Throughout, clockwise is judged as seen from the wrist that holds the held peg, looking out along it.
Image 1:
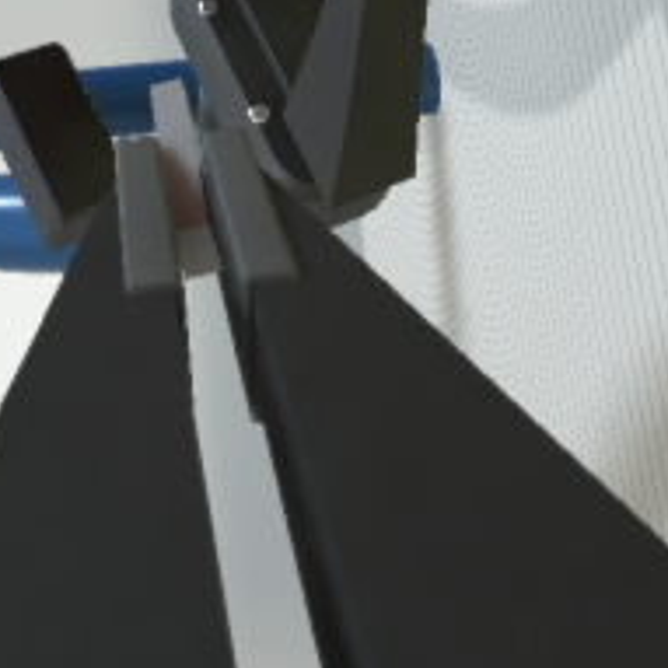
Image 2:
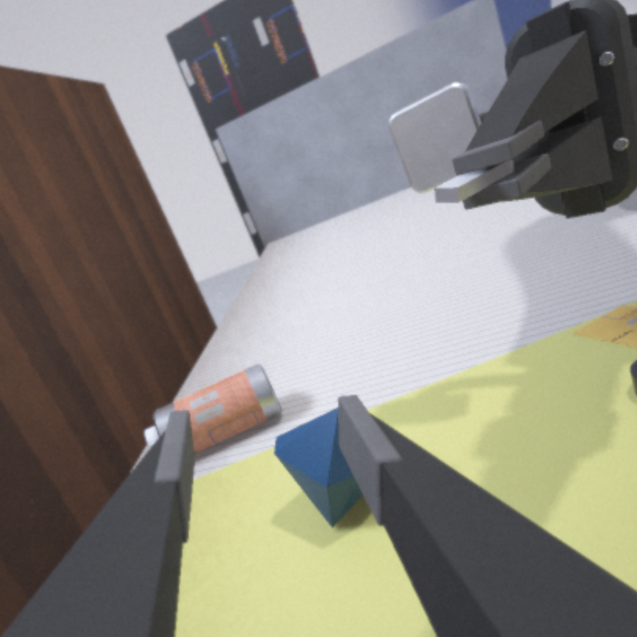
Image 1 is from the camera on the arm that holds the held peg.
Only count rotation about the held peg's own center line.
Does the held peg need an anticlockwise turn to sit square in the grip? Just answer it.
no
